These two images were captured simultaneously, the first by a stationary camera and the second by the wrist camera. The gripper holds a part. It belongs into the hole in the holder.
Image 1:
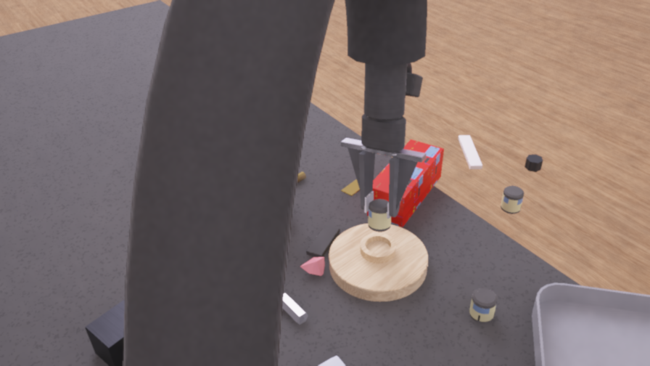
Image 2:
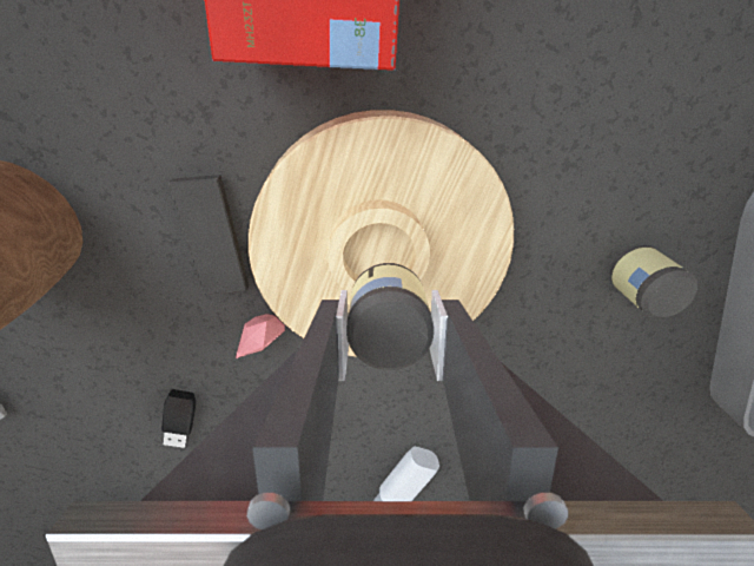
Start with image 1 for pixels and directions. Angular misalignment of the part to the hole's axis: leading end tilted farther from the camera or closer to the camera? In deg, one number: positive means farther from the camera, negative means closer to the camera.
-10.6
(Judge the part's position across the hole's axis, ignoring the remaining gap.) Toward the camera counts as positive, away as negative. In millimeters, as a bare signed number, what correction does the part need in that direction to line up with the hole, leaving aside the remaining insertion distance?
-1.3
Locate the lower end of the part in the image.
[379, 227]
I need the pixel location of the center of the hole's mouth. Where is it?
[378, 244]
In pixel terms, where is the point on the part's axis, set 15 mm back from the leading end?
[379, 215]
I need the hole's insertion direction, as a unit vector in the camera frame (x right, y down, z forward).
[0.02, 0.81, 0.59]
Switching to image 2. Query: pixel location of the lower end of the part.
[387, 295]
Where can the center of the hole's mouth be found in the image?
[379, 257]
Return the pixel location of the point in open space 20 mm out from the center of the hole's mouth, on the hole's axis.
[383, 282]
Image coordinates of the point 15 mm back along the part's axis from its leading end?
[388, 313]
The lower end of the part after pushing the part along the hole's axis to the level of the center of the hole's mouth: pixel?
[381, 259]
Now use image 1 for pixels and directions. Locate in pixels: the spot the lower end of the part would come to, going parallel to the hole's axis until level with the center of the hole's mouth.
[378, 245]
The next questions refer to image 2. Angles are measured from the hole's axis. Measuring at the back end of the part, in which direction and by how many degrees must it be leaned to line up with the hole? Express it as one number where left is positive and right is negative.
-2.5°
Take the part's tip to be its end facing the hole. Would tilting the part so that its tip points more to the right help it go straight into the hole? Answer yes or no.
no
